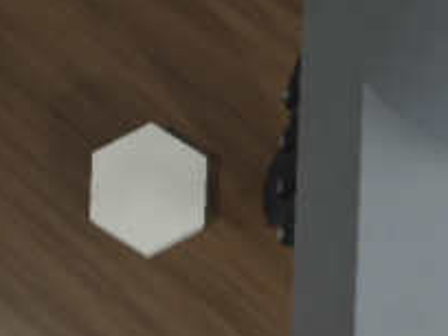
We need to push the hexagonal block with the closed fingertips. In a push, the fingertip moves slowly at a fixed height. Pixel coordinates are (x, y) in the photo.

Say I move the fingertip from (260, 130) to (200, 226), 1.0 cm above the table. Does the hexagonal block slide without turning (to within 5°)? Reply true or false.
false
